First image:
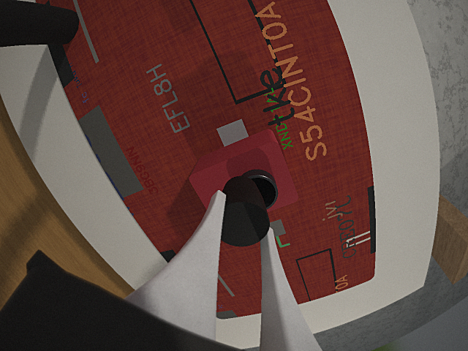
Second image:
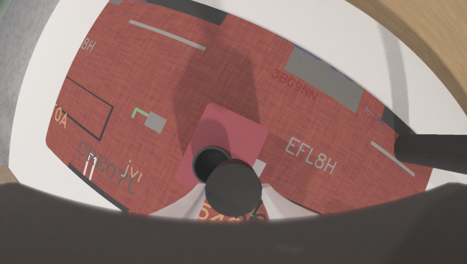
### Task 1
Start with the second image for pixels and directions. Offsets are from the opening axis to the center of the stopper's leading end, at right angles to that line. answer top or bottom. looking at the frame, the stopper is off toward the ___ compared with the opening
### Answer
bottom
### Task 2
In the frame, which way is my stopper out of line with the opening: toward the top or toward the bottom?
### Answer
bottom
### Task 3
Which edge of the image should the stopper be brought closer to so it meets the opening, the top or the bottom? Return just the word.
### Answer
top
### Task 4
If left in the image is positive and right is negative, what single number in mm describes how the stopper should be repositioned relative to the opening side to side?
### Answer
+19.5 mm
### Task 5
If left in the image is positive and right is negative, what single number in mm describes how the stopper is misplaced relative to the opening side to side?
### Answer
-19.5 mm
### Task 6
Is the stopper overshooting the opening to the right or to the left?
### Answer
right
